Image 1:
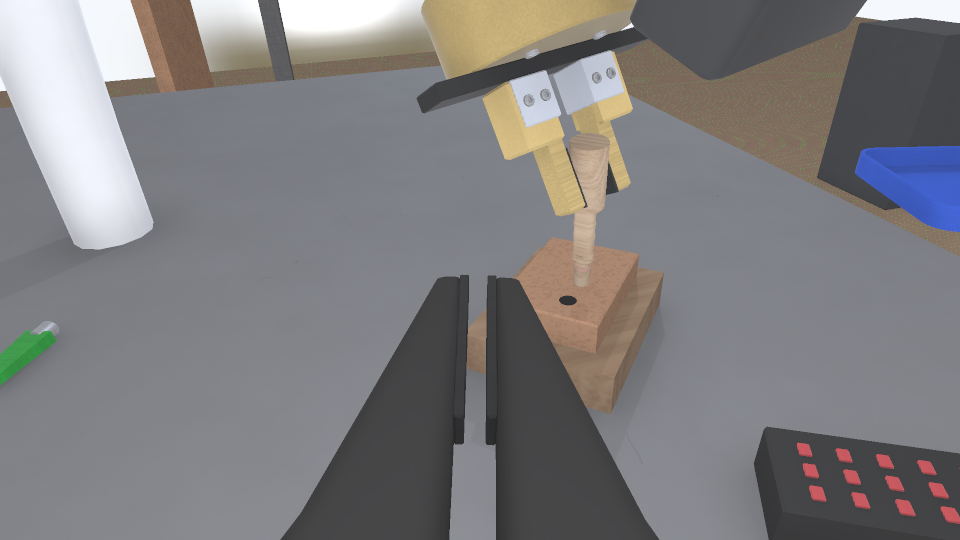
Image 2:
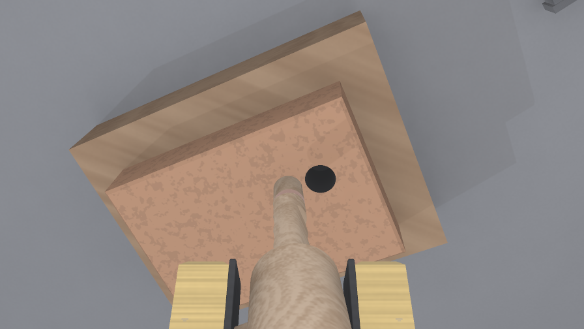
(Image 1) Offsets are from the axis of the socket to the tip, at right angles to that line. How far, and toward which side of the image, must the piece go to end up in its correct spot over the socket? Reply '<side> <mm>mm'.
left 5.5mm
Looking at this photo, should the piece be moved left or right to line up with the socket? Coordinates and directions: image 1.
It should be moved left.
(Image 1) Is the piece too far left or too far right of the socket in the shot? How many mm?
Right, 5.5 mm
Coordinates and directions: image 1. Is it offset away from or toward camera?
Away
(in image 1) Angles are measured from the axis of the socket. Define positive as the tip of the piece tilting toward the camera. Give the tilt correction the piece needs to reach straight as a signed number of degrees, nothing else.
6.9
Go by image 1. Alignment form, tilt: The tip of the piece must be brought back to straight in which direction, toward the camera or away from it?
The tip must be brought back 6.9° toward the camera.
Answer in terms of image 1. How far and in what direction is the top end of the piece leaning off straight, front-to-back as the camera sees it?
6.9° toward the camera
